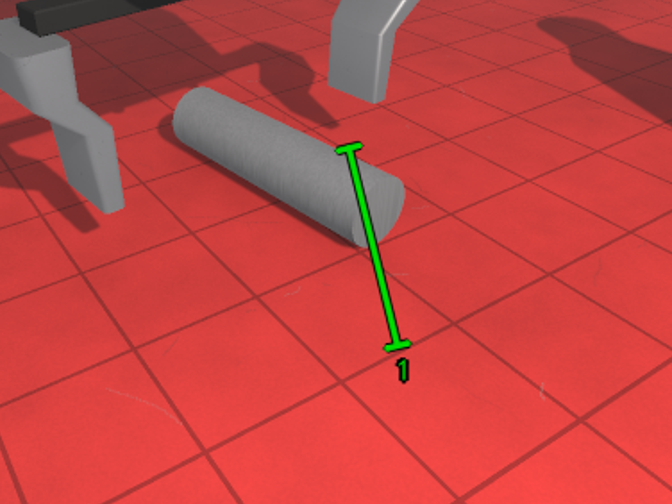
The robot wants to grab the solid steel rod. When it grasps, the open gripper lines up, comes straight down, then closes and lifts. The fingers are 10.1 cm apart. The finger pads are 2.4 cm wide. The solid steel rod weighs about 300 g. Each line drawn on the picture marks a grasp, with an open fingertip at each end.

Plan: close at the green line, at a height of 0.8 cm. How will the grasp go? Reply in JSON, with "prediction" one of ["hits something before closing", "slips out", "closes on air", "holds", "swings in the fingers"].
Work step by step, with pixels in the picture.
Open fingertips: (397, 345) and (348, 148)
Way in: clear.
The fingers overlap it by 1.6 cm from their tips.
They meet a corner or a slope.
That's too steep for friction to hold.
Answer: {"prediction": "slips out"}
